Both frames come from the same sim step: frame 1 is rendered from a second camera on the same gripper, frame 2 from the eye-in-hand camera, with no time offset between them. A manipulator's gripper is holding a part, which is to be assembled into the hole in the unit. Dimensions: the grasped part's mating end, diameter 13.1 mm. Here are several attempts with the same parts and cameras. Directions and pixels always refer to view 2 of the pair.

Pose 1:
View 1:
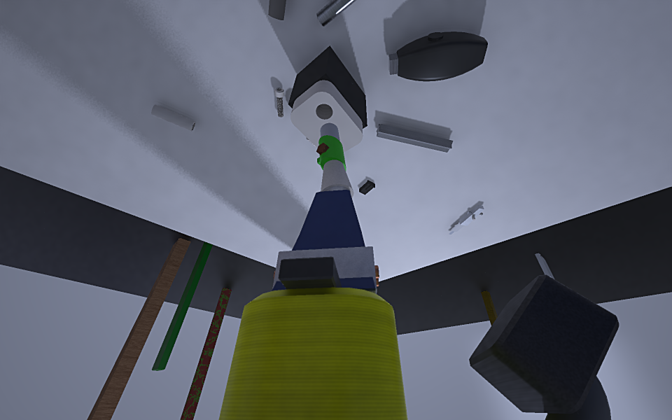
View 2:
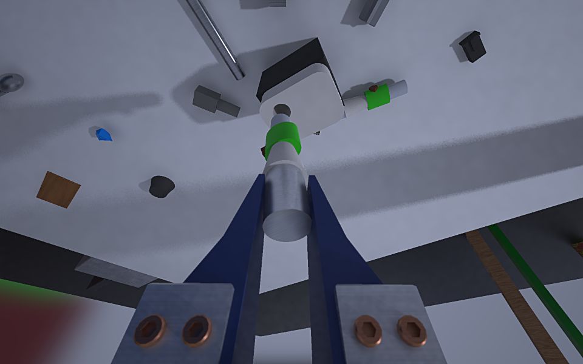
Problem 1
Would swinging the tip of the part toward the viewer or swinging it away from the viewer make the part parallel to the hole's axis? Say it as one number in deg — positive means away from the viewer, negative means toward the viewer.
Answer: -7.6

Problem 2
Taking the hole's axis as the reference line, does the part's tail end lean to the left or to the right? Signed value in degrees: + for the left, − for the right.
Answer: -3.0
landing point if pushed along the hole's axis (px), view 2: (282, 105)
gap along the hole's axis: 2.4 cm

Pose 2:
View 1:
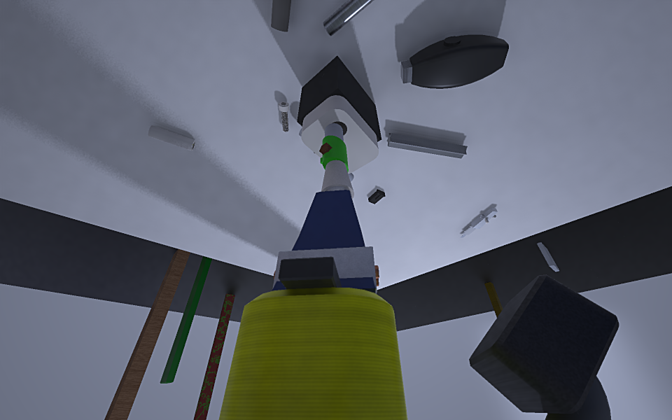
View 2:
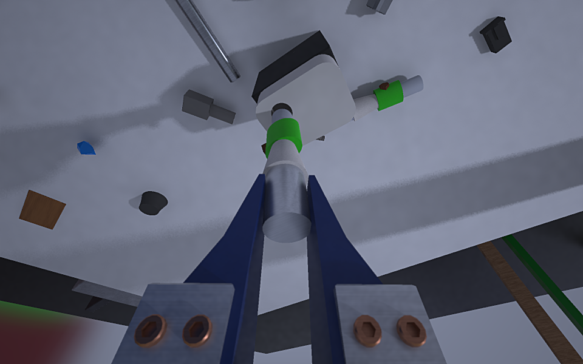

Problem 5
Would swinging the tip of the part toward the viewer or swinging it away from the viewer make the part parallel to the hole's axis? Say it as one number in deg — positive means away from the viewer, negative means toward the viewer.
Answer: -1.9

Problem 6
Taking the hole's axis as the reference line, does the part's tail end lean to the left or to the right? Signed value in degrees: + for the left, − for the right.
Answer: -2.1
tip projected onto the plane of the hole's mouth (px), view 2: (282, 118)
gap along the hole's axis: 0.0 cm

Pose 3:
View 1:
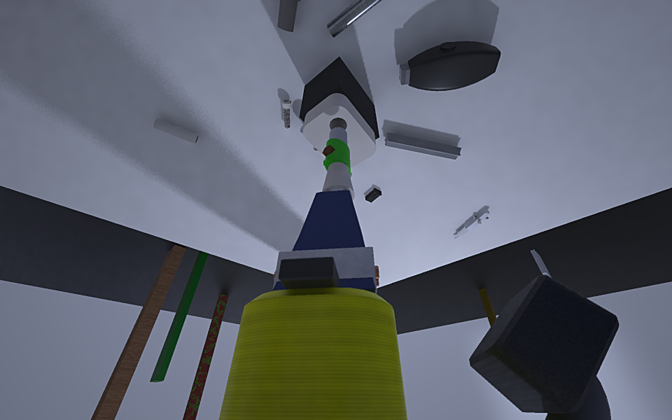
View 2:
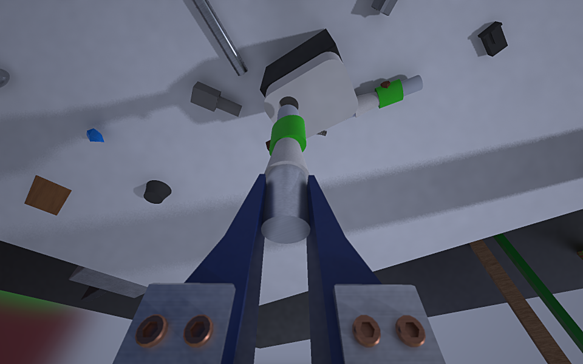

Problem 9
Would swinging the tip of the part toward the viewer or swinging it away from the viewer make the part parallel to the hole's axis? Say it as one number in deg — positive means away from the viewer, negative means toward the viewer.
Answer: 0.0

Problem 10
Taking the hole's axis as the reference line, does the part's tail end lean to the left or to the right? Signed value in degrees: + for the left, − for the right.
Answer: 0.0
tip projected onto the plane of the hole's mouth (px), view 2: (288, 106)
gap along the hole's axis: 1.1 cm
